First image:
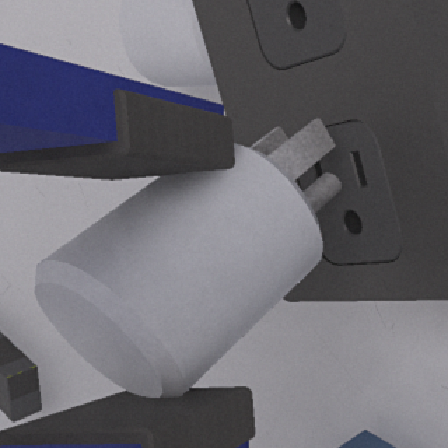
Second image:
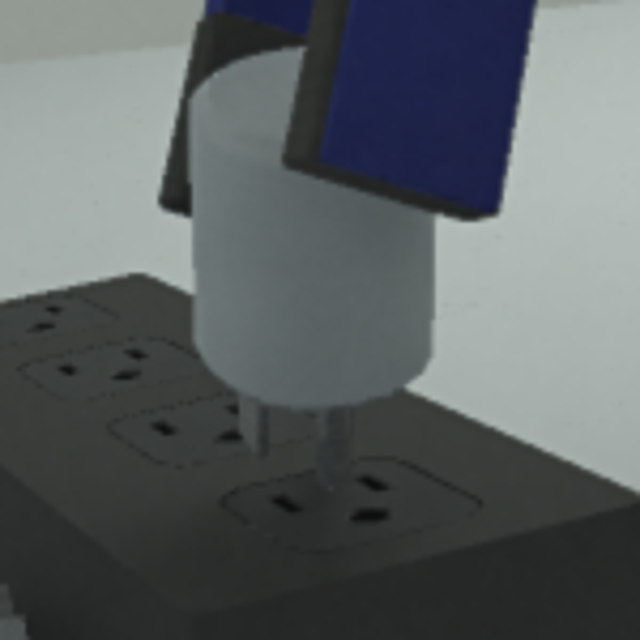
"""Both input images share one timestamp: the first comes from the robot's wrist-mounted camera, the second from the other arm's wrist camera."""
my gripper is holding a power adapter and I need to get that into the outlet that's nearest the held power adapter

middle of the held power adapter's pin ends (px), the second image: (313, 456)
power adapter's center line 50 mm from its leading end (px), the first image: (127, 318)
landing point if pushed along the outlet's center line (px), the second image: (317, 484)
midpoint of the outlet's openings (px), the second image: (347, 502)
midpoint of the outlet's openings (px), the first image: (344, 196)
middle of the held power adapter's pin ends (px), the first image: (319, 156)
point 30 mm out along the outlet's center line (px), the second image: (316, 279)
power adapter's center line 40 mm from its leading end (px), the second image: (312, 200)
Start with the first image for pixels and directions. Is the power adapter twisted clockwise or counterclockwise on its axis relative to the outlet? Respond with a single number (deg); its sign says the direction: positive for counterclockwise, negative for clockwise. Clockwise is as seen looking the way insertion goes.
-1
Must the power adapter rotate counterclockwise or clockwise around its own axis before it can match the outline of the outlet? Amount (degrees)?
counterclockwise, 1°
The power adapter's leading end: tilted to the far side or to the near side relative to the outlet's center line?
near side
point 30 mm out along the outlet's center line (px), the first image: (224, 236)
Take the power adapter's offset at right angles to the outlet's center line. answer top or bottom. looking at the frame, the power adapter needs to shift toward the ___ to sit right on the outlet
bottom
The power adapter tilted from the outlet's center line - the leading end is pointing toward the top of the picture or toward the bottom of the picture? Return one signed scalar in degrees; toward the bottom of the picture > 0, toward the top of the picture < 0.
-20
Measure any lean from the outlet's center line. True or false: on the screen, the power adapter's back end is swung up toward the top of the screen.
False
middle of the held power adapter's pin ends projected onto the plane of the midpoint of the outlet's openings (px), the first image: (333, 153)
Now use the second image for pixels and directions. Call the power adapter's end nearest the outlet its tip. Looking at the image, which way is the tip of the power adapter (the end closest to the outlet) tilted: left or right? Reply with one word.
left
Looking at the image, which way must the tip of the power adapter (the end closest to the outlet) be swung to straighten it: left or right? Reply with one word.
right
